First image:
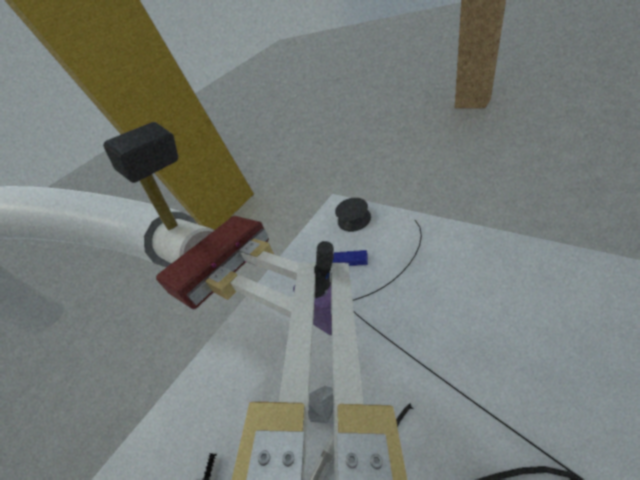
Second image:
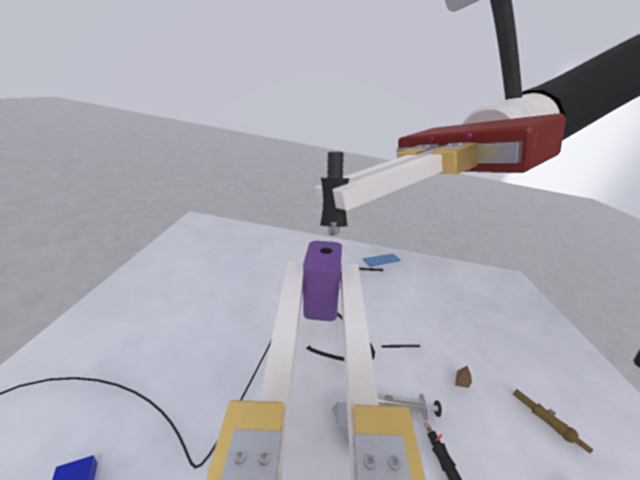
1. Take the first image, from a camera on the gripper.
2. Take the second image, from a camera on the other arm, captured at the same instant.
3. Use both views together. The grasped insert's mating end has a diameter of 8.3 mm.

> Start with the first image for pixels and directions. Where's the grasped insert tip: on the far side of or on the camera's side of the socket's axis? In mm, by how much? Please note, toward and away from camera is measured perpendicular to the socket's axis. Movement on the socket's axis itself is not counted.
camera's side, 8.1 mm
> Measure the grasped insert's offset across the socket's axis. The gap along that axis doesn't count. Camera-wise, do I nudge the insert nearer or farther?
farther
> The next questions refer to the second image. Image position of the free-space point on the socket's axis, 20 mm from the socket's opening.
[327, 223]
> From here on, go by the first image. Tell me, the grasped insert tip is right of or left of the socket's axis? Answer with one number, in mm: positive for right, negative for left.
1.1
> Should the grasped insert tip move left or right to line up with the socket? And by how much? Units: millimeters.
left, 1.1 mm
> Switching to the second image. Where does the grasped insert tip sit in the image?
[333, 234]
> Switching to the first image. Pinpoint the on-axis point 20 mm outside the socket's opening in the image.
[315, 276]
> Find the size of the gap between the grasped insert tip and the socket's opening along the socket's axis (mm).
9.0 mm
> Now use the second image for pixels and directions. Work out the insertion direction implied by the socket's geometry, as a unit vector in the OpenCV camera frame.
[-0.03, 0.88, 0.47]
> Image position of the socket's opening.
[326, 250]
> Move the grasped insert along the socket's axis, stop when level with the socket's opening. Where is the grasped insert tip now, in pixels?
[332, 246]
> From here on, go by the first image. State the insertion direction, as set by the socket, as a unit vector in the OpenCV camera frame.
[0.19, 0.74, 0.65]
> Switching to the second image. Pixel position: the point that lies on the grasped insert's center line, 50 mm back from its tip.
[335, 158]
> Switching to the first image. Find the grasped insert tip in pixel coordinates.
[321, 293]
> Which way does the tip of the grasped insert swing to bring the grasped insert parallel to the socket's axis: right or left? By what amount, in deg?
right, 11°
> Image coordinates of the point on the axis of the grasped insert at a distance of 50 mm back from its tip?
[325, 250]
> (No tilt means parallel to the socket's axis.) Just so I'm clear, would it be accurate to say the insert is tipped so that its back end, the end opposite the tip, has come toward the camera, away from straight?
Yes
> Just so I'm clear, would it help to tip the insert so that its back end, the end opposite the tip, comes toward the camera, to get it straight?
No
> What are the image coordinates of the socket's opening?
[320, 292]
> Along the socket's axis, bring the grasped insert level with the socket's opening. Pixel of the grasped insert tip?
[323, 300]
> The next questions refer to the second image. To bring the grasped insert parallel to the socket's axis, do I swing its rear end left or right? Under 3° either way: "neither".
neither
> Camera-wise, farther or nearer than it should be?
Farther
